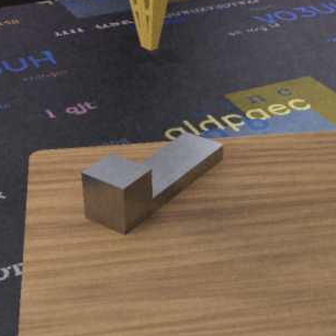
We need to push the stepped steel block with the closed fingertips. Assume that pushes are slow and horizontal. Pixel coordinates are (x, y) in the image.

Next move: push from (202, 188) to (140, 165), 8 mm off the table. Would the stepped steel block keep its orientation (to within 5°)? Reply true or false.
false
